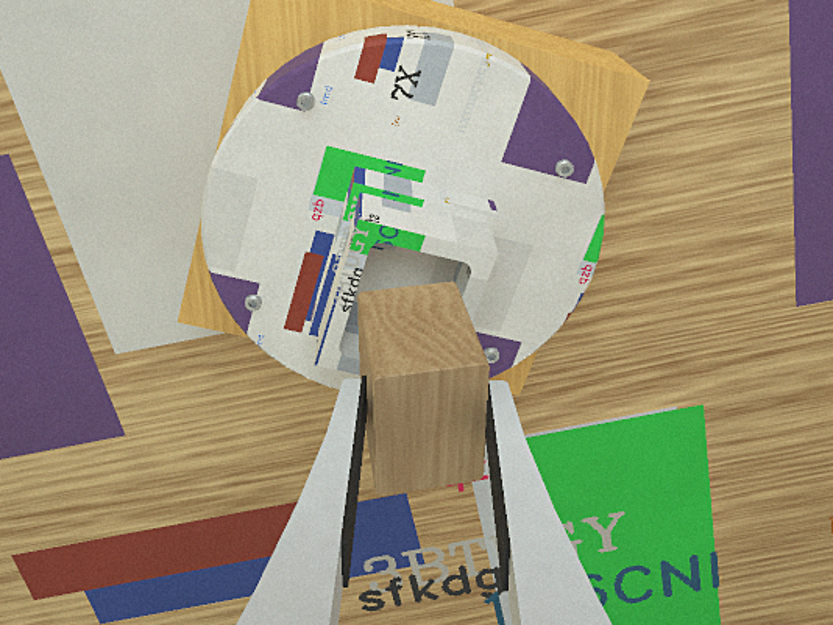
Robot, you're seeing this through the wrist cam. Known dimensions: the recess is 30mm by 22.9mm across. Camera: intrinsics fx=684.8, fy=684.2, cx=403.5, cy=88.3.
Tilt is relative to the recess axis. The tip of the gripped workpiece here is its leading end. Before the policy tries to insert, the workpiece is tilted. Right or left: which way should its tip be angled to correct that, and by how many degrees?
Right, 8 degrees
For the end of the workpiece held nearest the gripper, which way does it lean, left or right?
right
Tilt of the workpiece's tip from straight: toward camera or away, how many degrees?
Toward, 3°
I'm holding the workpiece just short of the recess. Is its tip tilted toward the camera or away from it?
Toward the camera.
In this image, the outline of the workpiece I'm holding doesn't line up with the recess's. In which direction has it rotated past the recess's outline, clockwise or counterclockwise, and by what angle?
Counterclockwise, 17°.
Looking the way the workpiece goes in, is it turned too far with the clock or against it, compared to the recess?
Against it
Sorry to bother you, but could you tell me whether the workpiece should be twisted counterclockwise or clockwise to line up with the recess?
Clockwise
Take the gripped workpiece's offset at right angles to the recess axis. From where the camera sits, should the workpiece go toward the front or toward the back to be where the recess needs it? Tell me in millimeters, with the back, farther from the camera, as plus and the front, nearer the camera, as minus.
+0.9 mm
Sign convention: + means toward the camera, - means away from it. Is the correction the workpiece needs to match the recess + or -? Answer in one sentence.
The correction is -.
